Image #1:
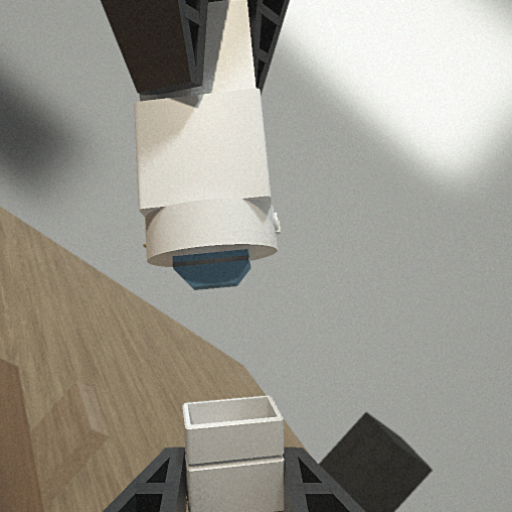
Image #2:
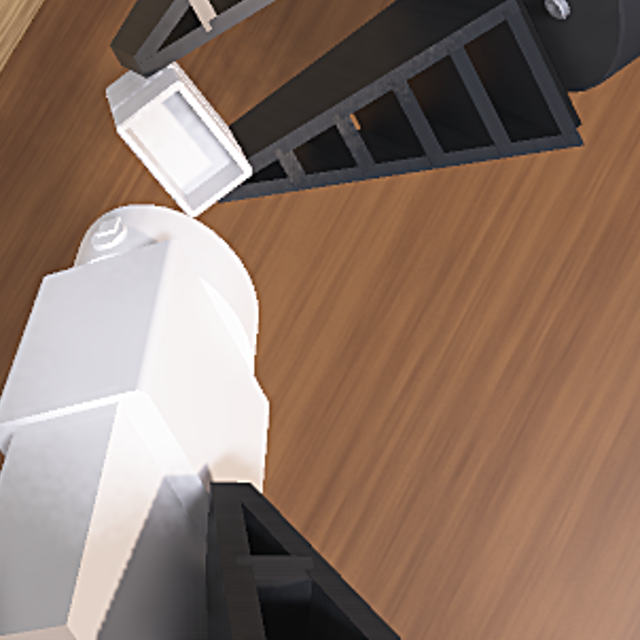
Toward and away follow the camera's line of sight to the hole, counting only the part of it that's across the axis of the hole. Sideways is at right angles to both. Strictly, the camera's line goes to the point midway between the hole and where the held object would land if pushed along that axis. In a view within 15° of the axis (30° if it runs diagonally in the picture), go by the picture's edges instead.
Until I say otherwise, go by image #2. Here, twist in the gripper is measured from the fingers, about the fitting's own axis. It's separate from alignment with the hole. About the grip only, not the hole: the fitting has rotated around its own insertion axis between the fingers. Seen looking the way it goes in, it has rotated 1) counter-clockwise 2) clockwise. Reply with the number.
1
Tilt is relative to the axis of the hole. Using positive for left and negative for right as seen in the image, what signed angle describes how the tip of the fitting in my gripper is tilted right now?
-19°
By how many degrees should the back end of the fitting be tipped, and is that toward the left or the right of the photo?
19°, toward the right.
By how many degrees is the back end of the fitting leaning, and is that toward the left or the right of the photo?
19°, toward the left.
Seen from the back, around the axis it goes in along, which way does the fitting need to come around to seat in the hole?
Counterclockwise
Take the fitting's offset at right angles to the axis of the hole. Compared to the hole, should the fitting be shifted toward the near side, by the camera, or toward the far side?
Toward the near side, 4.6 mm.
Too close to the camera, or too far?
Too far.
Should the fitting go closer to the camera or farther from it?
Closer
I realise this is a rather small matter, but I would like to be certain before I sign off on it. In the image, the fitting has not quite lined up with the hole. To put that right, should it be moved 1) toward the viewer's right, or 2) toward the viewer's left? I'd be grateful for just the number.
1
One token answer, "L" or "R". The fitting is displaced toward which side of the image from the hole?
L
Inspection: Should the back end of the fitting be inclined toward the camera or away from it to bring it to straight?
The back end should be inclined 6° toward the camera.
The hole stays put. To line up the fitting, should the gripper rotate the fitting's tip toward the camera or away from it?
Rotate the tip 6° away from the camera.
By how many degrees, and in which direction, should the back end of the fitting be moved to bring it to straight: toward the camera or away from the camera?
6°, toward the camera
